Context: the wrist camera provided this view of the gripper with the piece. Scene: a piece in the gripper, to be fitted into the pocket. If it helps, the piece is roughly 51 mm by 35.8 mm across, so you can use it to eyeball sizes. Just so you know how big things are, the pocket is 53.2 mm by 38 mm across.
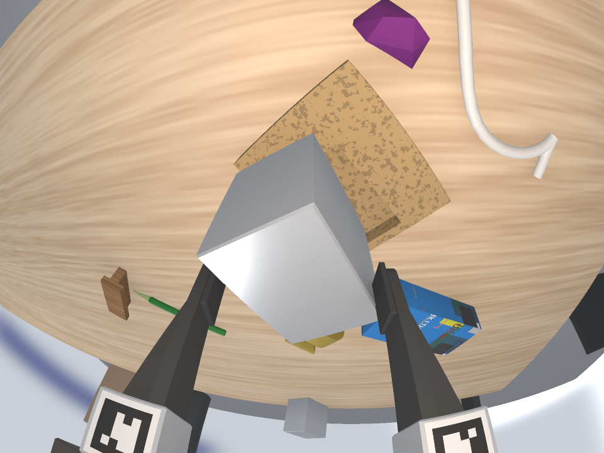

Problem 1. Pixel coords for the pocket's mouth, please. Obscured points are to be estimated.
[340, 207]

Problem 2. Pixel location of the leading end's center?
[304, 201]

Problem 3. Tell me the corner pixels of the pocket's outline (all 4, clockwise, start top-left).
[275, 192], [335, 143], [401, 222], [343, 257]

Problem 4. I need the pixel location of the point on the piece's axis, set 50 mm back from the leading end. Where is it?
[299, 292]

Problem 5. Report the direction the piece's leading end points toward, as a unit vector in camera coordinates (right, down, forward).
[0.03, -0.59, 0.81]

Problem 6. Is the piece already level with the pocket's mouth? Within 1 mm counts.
No

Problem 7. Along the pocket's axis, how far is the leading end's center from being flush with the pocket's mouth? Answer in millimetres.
13.2 mm

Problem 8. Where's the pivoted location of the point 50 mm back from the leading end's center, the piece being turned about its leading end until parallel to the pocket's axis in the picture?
[284, 289]

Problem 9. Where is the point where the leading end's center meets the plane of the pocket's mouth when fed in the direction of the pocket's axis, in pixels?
[307, 187]

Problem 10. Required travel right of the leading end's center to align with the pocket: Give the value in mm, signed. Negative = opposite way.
17.0

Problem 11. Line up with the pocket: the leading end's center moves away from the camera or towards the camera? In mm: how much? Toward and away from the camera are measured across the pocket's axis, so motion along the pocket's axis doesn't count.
Away, 9.4 mm

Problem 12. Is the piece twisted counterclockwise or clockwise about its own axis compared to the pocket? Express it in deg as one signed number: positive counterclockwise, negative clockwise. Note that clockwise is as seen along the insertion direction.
-14

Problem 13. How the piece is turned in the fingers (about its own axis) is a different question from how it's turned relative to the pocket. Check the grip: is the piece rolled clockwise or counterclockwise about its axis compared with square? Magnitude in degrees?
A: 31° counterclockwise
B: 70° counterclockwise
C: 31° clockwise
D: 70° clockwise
A

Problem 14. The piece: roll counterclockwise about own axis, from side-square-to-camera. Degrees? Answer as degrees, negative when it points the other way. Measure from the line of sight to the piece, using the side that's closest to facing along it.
31

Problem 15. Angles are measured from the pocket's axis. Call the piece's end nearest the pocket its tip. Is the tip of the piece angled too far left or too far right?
Too far left

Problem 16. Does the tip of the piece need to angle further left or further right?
Further right
